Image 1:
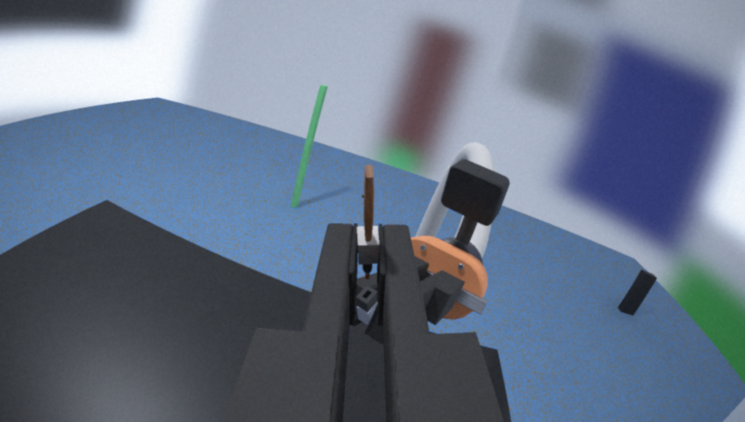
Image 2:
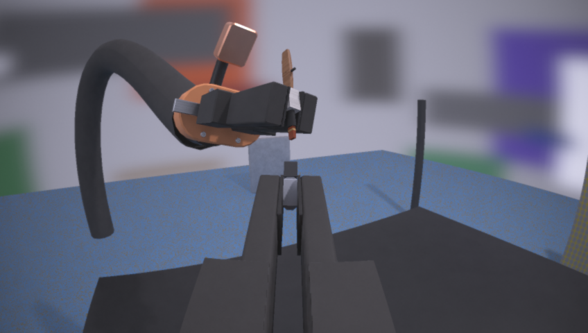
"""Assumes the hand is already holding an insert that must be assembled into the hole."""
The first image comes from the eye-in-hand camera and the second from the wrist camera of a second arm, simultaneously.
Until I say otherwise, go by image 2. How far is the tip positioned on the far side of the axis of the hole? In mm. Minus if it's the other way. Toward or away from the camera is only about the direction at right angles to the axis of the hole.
-1.9
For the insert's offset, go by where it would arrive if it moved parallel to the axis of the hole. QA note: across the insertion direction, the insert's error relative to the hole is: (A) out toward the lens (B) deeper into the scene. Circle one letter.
A
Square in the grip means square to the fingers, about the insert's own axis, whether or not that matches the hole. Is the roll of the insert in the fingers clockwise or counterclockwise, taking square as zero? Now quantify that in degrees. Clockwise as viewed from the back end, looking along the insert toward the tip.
Unclear from this view: probably between 11° clockwise and 20° counterclockwise. A closer look or another angle would help.
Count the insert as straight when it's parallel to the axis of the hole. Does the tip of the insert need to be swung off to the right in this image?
No.
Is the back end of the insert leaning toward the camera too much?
No
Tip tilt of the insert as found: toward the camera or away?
As found, the tip is tilted 2° toward the camera.
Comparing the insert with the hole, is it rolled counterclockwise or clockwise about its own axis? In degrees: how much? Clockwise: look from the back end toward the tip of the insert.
Unclear from this view: somewhere between 14° counterclockwise and 46° counterclockwise. A closer look or another angle would help.
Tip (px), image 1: [367, 275]
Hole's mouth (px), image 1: [366, 294]
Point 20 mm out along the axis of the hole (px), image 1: [365, 269]
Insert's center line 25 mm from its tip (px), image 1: [367, 242]
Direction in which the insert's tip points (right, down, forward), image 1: [-0.02, 0.66, 0.75]
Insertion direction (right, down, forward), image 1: [0.02, 0.72, 0.70]
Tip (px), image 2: [292, 138]
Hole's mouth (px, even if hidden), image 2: [290, 163]
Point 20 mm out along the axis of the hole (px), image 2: [291, 127]
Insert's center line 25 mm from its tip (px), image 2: [289, 98]
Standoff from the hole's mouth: 12.8 mm
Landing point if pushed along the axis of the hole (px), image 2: [292, 162]
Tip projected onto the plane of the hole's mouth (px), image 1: [368, 290]
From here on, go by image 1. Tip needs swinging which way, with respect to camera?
Toward the camera.
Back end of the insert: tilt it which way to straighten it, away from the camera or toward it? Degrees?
Away from the camera, 5°
